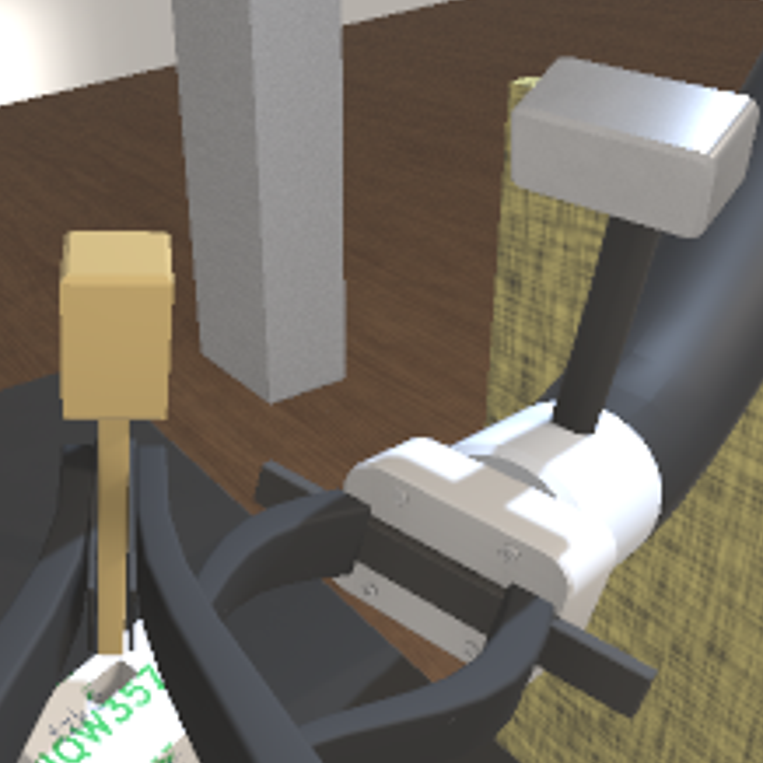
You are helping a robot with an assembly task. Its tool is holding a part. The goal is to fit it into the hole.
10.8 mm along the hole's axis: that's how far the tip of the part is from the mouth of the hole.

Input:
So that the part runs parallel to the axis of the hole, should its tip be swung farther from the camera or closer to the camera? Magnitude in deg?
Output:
0°
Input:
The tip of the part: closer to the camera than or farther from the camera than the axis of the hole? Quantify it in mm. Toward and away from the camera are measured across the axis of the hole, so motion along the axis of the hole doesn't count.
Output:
1.8 mm farther
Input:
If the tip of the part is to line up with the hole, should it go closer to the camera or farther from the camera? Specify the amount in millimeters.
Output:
1.8 mm closer
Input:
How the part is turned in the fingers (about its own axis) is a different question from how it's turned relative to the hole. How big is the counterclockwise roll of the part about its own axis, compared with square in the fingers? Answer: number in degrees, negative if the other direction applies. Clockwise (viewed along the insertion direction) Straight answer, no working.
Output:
0
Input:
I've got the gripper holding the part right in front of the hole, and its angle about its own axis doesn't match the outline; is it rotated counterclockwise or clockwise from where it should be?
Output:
It's rotated 42° counterclockwise from where it should be.
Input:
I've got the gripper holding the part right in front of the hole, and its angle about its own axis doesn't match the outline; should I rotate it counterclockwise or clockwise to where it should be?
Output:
Rotate it 42° clockwise.
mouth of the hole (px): (109, 682)
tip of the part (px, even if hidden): (111, 636)
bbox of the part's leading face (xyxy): [101, 617, 120, 656]
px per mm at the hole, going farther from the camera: 4.0
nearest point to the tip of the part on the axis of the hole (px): (110, 643)
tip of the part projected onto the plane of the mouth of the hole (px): (110, 675)
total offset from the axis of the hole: 1.8 mm
